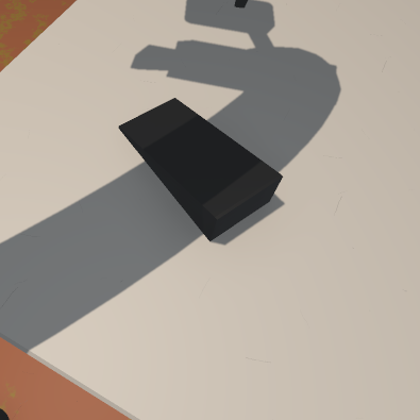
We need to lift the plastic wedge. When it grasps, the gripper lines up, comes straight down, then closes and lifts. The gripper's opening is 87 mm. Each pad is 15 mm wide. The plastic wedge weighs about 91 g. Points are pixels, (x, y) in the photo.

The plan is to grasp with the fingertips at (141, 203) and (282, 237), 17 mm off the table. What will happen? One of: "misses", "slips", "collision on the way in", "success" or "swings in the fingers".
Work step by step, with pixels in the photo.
Way in: clear.
The fingers overlap it by 15 mm from their tips.
They meet a corner or a slope.
That's too steep for friction to hold.
Answer: slips
